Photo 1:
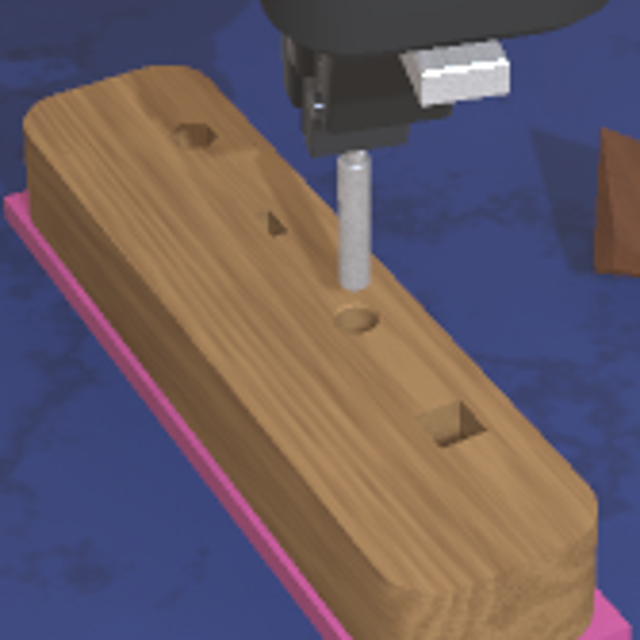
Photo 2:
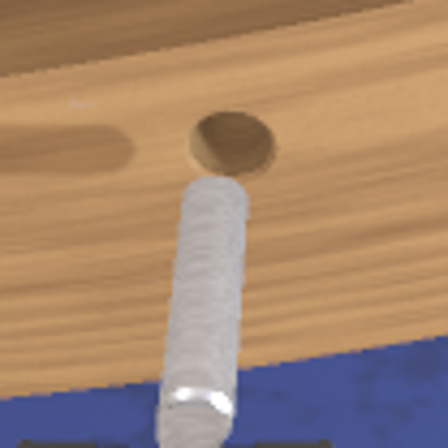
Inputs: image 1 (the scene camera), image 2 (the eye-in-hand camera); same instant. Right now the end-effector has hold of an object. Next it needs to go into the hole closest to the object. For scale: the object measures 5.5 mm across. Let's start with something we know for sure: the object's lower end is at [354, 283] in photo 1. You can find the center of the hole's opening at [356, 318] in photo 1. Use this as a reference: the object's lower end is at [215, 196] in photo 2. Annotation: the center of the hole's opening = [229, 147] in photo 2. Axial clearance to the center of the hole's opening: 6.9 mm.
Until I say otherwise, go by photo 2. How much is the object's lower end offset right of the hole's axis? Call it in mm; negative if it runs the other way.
-0.9
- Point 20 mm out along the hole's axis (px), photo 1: [355, 224]
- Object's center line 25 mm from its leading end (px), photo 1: [354, 163]
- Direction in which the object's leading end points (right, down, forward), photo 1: [0.01, 0.89, 0.45]
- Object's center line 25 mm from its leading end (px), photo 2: [196, 406]
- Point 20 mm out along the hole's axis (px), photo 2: [217, 300]
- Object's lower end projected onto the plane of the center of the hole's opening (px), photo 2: [219, 147]
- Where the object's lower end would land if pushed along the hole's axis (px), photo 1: [355, 315]
